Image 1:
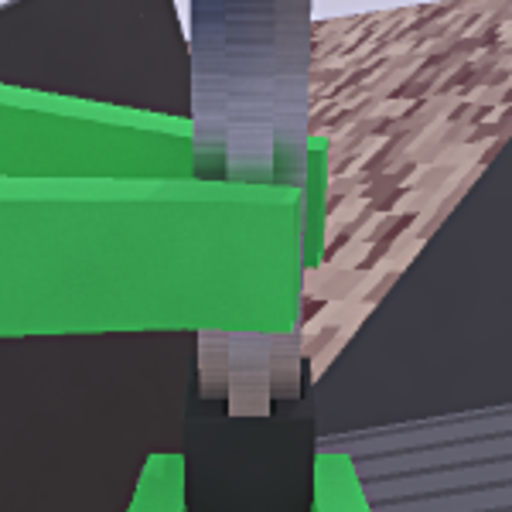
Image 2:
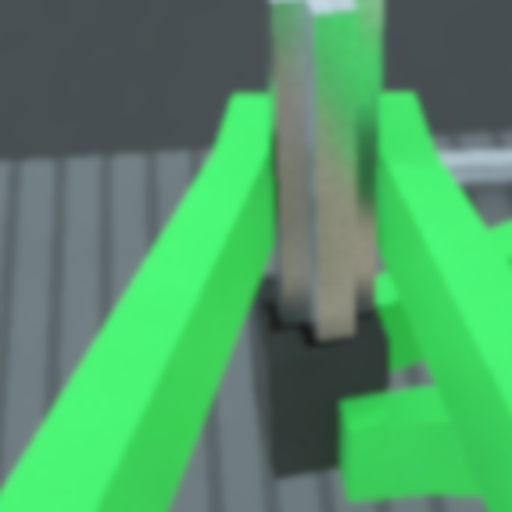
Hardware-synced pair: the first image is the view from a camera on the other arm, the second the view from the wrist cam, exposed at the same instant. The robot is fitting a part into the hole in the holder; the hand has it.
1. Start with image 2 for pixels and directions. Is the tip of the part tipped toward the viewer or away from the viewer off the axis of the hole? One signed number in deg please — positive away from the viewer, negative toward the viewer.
0

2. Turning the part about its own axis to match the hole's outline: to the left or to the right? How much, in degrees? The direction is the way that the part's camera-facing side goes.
0°

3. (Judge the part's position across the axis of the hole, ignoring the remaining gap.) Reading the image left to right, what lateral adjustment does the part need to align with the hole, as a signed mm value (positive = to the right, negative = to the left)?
-2 mm

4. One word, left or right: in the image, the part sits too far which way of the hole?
right

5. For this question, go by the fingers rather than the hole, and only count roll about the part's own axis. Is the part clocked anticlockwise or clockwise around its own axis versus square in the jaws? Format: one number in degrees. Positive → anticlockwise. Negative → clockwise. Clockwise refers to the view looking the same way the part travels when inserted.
+13
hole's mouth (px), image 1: (249, 385)
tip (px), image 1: (249, 389)
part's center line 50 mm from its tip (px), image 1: (250, 92)
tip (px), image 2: (325, 305)
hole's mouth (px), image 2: (316, 307)
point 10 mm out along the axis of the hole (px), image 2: (315, 266)
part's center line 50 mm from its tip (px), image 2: (323, 71)
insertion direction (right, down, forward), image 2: [0.02, 0.83, 0.56]
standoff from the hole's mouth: 0 mm
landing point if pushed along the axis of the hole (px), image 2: (325, 305)
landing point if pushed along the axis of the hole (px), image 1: (249, 390)

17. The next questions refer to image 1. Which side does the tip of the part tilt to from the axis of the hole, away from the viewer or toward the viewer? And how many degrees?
0°

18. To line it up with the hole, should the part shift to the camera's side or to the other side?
the other side

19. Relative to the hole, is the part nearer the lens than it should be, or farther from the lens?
Nearer
